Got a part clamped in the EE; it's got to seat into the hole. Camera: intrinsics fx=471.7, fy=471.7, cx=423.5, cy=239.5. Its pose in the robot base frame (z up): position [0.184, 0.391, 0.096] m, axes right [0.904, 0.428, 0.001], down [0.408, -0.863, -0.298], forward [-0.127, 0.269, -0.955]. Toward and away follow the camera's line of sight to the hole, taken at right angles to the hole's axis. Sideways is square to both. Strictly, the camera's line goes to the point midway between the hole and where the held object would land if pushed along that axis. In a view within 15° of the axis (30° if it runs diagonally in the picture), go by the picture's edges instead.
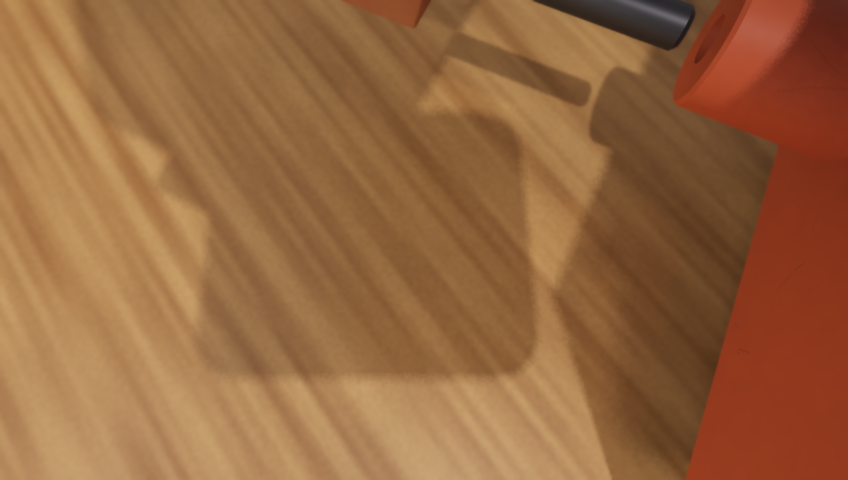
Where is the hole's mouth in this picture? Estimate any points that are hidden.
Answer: (709, 39)

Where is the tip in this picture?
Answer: (685, 30)

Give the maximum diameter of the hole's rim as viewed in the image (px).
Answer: 57 px

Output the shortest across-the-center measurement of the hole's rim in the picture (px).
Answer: 10 px

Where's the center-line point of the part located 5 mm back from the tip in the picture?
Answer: (639, 13)

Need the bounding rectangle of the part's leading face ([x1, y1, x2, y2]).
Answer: [675, 12, 695, 47]

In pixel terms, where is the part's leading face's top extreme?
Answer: (695, 12)

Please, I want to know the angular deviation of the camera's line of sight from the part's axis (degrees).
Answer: 81 degrees

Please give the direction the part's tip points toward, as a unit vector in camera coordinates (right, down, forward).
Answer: [0.90, 0.41, -0.12]

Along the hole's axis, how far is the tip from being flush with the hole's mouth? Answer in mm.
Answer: 3 mm

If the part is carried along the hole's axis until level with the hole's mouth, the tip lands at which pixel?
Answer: (709, 39)

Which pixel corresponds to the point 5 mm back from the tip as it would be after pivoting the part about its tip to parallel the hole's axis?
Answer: (639, 13)

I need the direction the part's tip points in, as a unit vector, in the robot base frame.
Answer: [1.00, 0.00, 0.00]

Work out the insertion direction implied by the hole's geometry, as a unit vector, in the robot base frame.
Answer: [1.00, 0.00, 0.00]

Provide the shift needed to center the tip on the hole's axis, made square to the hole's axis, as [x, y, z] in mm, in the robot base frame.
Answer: [0.0, 0.0, -0.1]
